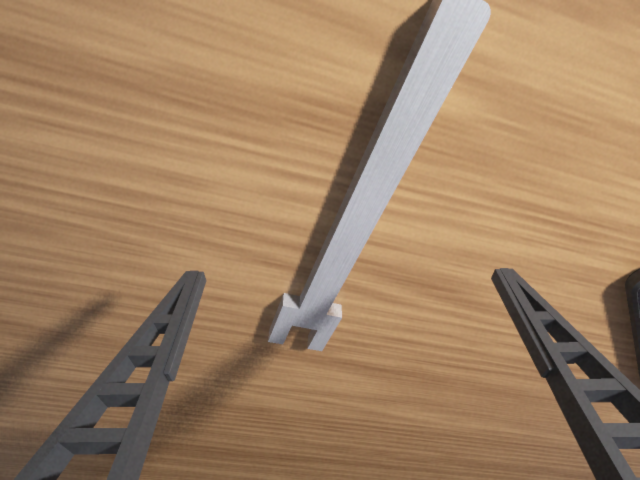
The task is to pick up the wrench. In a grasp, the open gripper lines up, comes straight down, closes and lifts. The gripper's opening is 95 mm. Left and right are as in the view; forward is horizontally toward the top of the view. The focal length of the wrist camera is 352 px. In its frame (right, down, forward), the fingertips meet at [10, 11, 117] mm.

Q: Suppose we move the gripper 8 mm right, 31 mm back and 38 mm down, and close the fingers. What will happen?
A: It's held firmly, and lifts cleanly.

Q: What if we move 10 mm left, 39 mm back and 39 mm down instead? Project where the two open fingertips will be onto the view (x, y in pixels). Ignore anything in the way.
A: [220, 271] and [415, 270]

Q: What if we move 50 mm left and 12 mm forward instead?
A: [34, 250] and [342, 247]

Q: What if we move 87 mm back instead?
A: [242, 397] and [436, 395]

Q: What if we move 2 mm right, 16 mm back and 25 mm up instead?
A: [204, 371] and [514, 368]

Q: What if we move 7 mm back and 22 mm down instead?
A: [222, 246] and [465, 244]

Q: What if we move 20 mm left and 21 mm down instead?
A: [166, 234] and [418, 232]
